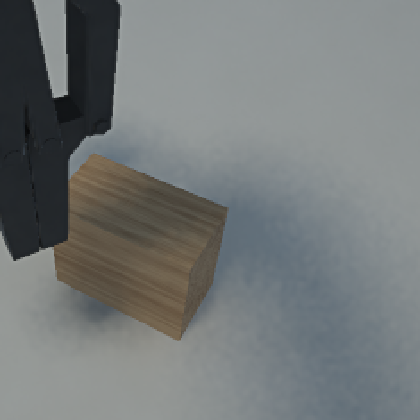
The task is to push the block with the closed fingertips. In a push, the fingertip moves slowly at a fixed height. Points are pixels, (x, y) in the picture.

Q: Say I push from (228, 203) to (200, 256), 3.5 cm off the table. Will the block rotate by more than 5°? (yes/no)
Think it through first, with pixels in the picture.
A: In the picture, it goes mostly down.
The center of mass is at (135, 246). Projected to the push's height, it's at (136, 238).
The push's line passes right of the center of mass.
Pushing down, right of the center of mass, turns it clockwise.
Answer: yes
